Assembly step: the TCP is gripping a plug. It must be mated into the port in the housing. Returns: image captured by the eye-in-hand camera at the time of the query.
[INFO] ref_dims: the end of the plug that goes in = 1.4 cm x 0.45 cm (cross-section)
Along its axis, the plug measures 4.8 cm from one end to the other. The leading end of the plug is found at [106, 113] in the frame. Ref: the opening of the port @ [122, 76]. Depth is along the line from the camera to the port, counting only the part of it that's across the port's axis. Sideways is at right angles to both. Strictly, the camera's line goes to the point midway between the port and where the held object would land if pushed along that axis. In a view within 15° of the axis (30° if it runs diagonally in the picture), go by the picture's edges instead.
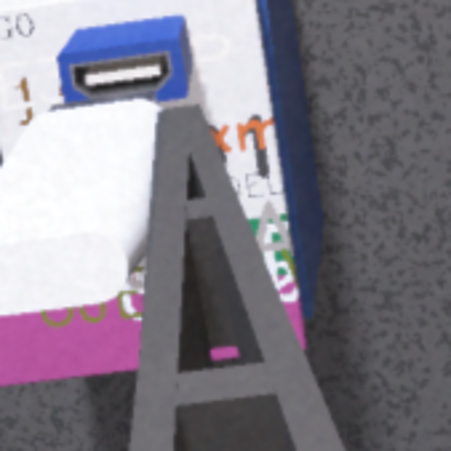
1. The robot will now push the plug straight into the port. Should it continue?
Yes. It's lined up and straight, so push it straight in.
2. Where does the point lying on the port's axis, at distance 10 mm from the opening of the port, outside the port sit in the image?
[114, 94]
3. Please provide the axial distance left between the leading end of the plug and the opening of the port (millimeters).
18.9
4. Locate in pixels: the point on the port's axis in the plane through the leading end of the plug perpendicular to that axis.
[106, 113]
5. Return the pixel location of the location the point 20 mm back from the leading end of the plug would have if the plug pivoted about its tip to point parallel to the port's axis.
[84, 164]
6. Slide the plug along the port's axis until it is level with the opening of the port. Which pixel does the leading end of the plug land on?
[121, 76]
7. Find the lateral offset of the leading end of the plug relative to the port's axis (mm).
0.1
